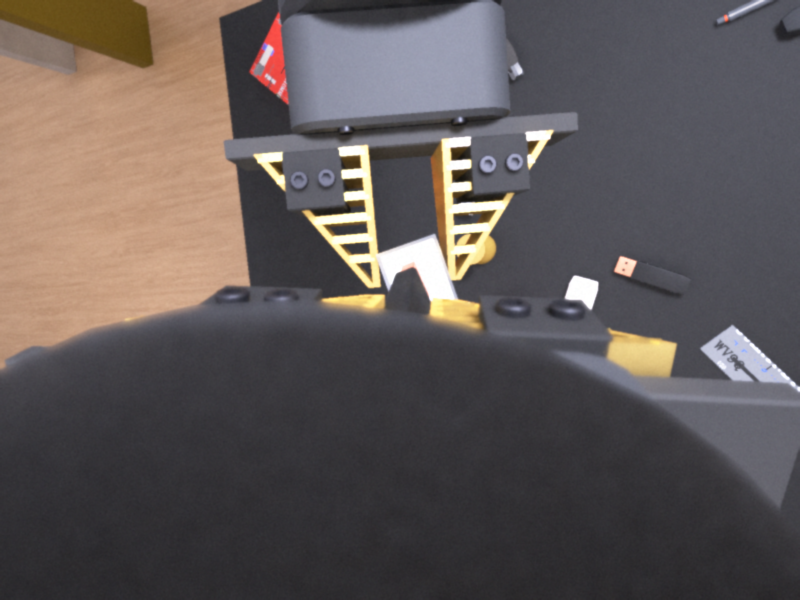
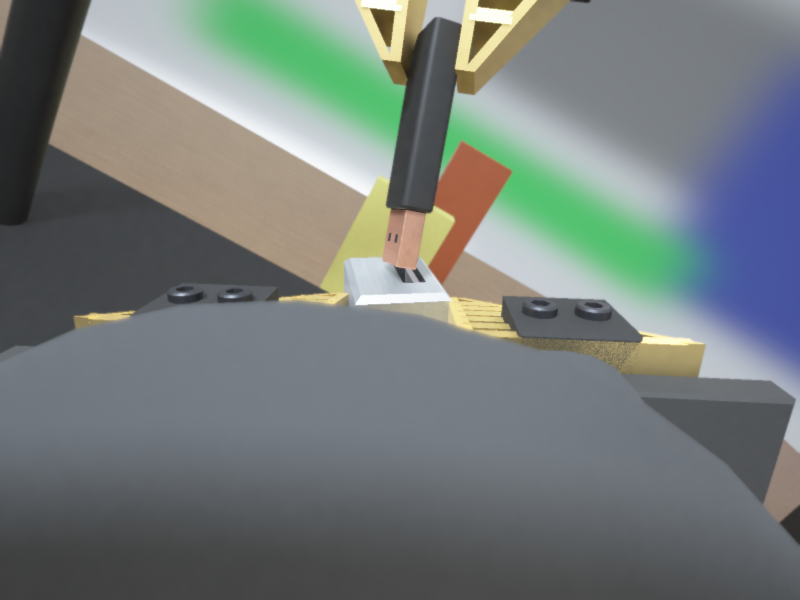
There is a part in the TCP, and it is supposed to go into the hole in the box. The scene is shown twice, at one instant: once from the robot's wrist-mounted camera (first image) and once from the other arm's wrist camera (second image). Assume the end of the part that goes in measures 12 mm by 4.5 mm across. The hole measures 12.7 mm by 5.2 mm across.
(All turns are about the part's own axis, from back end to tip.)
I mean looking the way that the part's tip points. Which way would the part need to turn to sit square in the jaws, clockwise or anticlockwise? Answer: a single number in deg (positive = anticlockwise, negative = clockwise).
-25
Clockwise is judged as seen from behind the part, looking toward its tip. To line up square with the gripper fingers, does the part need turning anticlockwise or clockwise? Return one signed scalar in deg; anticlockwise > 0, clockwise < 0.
-25
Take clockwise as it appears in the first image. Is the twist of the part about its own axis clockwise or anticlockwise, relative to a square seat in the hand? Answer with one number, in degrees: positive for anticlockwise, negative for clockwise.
25
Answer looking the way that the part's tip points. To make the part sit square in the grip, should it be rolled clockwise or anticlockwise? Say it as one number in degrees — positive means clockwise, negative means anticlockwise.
25
